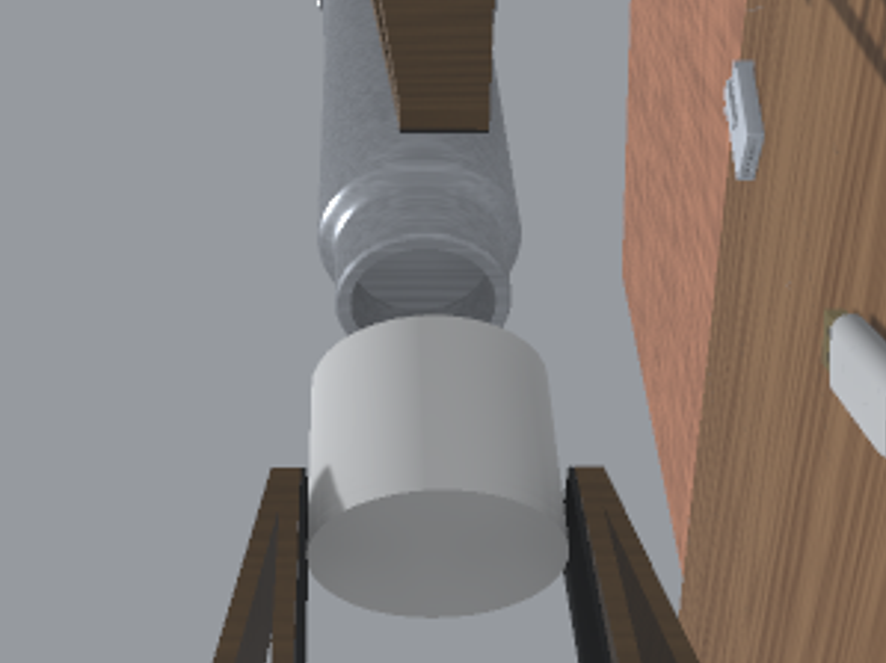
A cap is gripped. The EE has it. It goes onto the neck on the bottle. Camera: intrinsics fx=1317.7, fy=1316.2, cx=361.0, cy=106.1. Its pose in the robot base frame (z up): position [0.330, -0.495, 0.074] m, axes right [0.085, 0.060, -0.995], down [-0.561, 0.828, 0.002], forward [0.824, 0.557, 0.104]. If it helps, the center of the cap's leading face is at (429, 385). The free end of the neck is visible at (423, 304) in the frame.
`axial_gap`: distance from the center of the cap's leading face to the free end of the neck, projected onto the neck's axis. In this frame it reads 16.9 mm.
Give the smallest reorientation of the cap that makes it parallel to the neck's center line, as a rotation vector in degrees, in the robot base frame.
[-1, -1, 10]

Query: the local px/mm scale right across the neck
7.8

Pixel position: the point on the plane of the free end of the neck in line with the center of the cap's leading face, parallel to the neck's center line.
(423, 288)

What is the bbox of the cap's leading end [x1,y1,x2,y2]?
[312, 313, 547, 449]

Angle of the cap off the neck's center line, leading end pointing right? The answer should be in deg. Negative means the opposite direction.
1

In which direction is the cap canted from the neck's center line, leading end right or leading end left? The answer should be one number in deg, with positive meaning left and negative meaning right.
-1

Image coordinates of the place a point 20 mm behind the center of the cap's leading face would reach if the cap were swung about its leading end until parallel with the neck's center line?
(438, 526)

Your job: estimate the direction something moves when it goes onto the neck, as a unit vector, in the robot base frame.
[1.00, 0.00, 0.09]

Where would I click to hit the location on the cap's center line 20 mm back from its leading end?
(436, 545)

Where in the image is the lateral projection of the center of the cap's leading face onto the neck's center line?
(429, 402)

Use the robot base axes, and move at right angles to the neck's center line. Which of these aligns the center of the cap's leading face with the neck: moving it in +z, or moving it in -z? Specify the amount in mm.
+z, 0.2 mm

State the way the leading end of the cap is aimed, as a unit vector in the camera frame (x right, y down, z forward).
[0.00, -0.69, 0.72]

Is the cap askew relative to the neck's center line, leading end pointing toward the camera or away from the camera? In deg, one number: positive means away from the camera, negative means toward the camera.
-10

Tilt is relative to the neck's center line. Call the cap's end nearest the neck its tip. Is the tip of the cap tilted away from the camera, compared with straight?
No

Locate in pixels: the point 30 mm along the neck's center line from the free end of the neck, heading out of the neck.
(434, 491)

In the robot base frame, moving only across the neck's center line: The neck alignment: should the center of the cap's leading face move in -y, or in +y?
+y

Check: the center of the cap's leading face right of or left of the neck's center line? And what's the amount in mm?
Right, 0.2 mm

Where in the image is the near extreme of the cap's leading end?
(425, 313)

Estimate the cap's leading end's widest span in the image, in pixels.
235 px

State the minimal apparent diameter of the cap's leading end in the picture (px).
136 px

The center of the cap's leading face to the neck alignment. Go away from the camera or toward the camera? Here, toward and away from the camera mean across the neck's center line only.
Away
